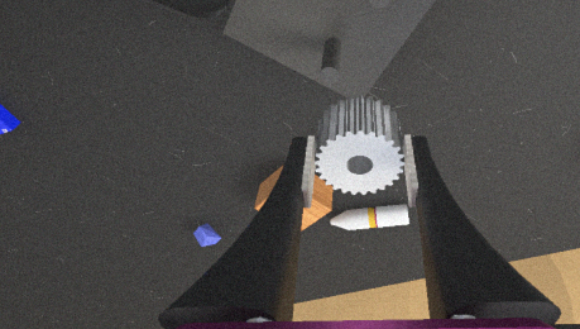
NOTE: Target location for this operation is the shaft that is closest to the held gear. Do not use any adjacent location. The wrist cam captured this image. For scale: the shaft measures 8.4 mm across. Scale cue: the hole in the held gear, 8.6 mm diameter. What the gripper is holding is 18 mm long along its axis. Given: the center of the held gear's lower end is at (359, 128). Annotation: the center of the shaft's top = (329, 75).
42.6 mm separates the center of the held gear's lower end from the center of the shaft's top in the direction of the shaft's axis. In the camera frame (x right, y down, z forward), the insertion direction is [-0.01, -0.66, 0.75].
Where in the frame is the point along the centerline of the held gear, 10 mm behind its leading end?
(359, 148)
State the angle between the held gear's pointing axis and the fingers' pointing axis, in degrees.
0
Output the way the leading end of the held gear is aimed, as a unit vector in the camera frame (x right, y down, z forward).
[-0.02, -0.69, 0.73]
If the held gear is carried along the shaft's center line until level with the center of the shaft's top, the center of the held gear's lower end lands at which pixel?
(359, 69)
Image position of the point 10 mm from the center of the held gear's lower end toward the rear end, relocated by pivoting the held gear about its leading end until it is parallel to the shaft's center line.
(359, 147)
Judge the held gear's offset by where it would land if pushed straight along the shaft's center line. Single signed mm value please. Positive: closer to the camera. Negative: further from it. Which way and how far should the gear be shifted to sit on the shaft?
-4.2
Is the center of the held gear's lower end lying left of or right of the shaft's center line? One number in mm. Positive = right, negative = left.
12.8
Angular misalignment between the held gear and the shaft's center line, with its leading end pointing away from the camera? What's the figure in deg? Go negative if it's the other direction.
-2
